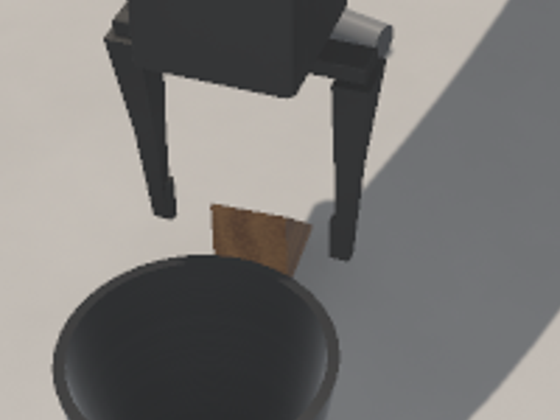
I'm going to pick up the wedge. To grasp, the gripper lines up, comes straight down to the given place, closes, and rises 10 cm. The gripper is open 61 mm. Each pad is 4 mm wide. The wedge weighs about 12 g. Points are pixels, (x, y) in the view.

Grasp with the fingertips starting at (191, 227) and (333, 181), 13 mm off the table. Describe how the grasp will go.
It slips out as the fingers close.
